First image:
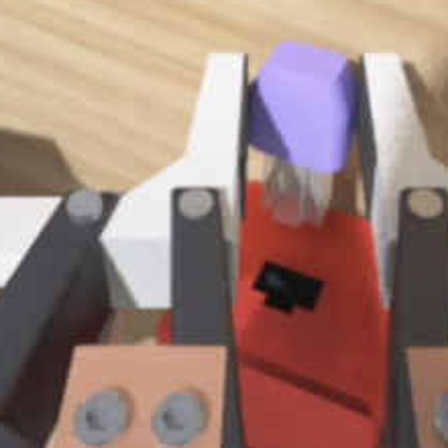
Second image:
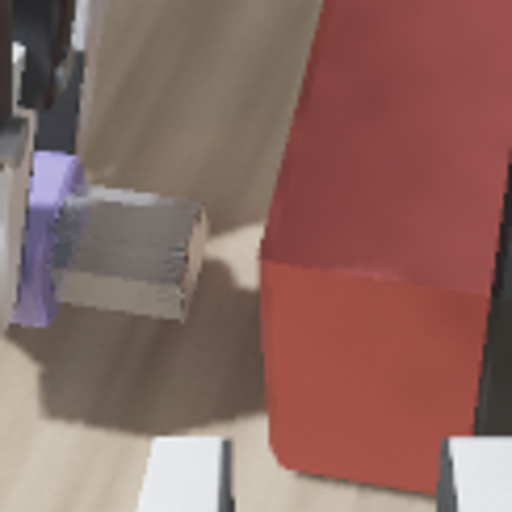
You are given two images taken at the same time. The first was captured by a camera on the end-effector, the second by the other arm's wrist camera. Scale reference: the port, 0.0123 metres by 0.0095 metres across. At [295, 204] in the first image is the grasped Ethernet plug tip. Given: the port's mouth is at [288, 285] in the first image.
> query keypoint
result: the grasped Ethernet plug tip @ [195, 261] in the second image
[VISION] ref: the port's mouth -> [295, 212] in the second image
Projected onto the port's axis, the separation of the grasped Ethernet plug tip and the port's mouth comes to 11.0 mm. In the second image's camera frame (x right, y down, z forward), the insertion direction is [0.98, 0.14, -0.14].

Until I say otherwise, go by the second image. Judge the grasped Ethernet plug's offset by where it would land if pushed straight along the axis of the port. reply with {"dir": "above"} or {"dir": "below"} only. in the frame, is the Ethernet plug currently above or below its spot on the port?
{"dir": "below"}
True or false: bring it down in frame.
False
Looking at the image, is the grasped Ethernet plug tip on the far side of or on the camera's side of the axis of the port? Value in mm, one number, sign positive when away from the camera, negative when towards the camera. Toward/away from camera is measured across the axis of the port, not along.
5.5
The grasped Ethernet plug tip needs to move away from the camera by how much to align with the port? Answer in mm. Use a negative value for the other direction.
-5.5
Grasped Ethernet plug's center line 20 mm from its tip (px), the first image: [302, 119]
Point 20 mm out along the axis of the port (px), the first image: [294, 202]
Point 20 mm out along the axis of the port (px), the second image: [114, 185]
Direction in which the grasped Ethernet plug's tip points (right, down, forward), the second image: [0.98, 0.14, -0.14]
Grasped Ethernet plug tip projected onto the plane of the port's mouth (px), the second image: [292, 276]
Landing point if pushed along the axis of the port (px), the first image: [292, 247]
